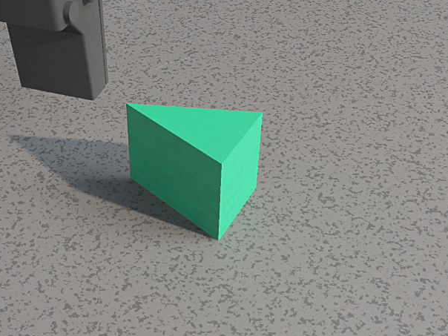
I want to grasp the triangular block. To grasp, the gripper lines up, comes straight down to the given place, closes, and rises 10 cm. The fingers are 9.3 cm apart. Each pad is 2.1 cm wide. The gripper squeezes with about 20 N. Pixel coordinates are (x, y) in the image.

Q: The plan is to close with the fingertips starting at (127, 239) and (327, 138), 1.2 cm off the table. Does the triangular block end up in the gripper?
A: Yes
